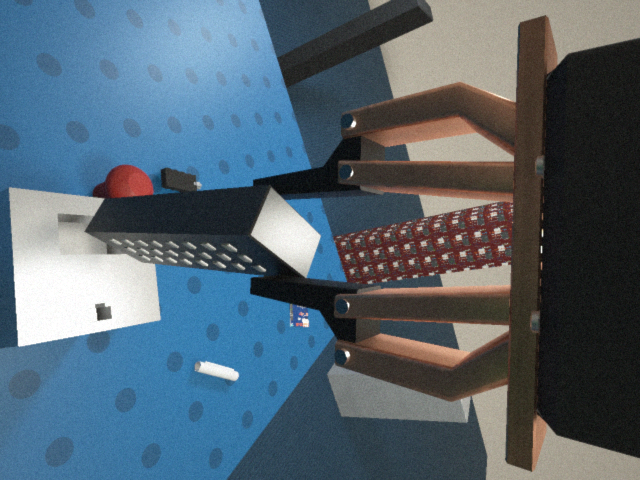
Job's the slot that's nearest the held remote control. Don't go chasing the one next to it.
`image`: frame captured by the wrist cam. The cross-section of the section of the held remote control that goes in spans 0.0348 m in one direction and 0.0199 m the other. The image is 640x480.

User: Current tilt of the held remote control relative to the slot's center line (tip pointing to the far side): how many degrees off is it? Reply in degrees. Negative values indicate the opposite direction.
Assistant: 10

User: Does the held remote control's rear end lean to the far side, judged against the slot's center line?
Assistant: No

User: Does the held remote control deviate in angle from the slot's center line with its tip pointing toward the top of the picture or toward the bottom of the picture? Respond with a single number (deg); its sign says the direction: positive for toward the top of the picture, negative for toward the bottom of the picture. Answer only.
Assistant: 9

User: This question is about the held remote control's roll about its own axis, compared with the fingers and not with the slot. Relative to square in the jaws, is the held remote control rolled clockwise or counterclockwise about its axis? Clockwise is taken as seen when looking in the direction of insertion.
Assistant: Clockwise

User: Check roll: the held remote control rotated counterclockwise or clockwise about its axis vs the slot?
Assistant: Clockwise

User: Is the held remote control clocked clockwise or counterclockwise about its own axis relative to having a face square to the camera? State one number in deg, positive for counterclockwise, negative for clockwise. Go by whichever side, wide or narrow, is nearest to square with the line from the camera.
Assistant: -29

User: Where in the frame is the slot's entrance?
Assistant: (94, 235)

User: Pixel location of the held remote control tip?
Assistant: (123, 231)

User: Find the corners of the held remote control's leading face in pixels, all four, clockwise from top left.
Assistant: (104, 200), (156, 232), (140, 260), (85, 231)

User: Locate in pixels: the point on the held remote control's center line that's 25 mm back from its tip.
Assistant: (148, 232)

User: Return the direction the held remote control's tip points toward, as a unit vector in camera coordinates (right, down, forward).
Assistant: [-0.80, -0.03, 0.59]

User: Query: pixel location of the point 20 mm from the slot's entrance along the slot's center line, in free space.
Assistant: (115, 228)

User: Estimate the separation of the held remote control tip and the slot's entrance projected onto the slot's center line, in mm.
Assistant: 23.9

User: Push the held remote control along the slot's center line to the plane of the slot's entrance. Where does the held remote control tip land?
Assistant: (98, 239)

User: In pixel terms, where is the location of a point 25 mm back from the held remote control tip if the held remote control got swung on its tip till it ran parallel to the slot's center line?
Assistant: (153, 222)
